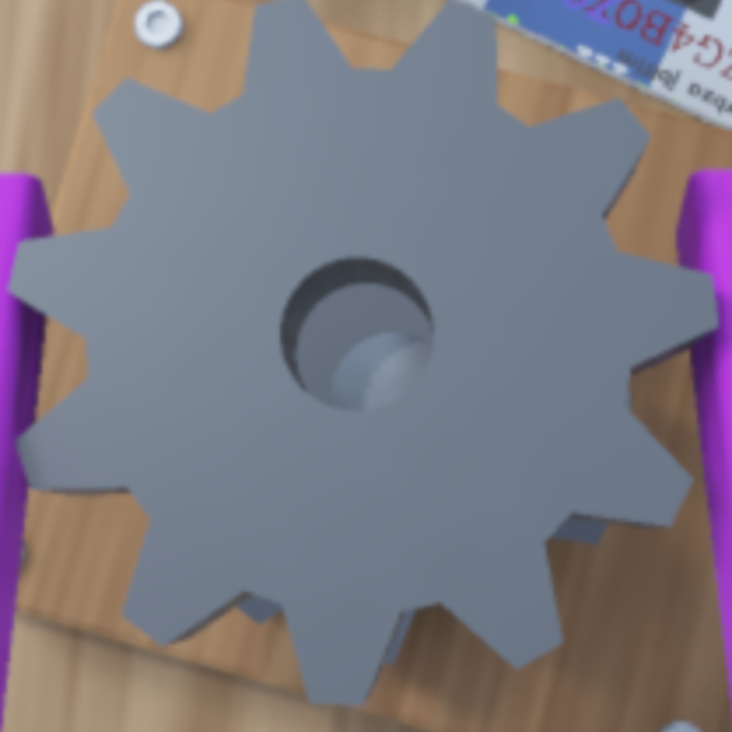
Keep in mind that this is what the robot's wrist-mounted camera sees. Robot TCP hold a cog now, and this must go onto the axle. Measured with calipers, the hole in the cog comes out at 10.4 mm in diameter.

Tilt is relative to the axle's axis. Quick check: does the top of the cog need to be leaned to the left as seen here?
No.
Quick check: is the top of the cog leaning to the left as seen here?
Yes.
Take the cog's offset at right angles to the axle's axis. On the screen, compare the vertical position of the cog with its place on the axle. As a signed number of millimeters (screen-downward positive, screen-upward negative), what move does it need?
+3.2 mm
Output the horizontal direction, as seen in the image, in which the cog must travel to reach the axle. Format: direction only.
right
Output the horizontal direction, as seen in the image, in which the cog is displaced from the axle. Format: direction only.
left
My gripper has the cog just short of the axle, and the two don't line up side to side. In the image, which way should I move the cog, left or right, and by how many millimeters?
Right, 2.2 mm
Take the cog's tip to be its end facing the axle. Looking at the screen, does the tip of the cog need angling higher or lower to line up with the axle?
Higher
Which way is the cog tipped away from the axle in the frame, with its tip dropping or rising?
dropping
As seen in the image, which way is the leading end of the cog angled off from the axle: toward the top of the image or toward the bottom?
bottom
